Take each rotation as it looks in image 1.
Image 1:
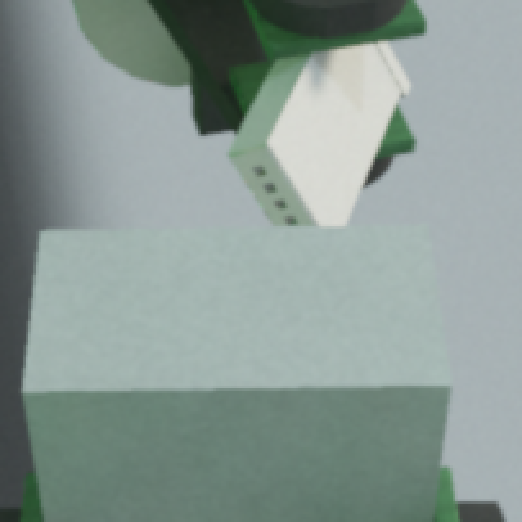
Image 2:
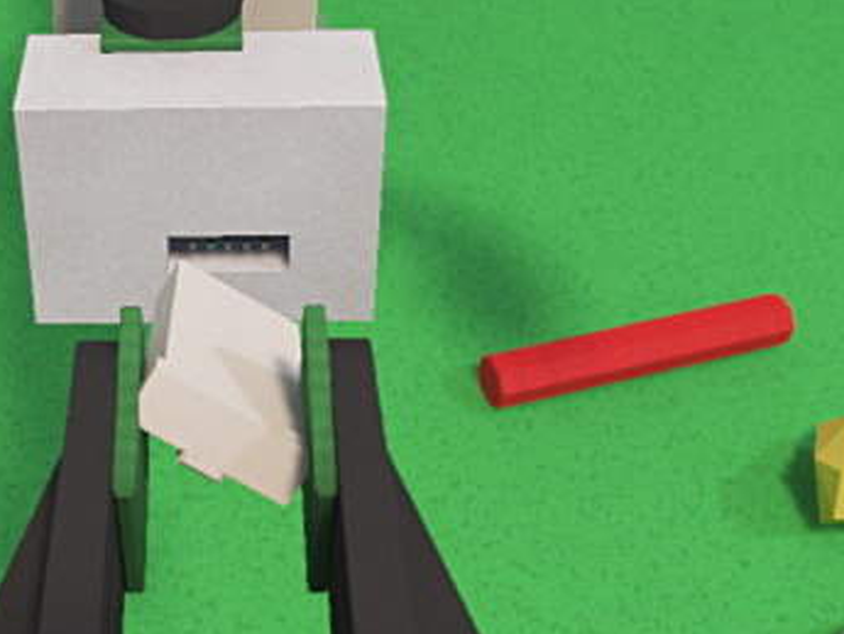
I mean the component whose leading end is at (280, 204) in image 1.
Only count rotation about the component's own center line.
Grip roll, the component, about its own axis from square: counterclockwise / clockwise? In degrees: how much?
Counterclockwise, 31 deg
